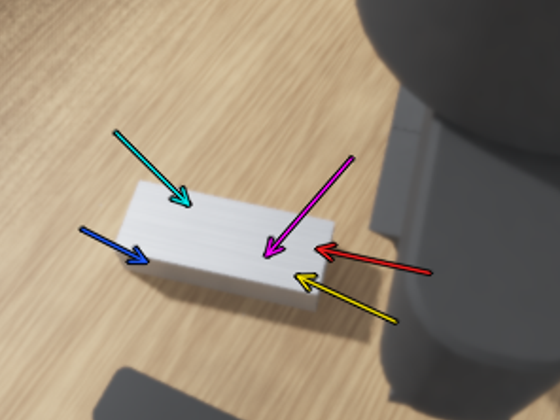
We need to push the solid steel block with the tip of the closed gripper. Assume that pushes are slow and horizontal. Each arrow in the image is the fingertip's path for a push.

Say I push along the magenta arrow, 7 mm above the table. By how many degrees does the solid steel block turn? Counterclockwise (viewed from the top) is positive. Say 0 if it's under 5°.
-15
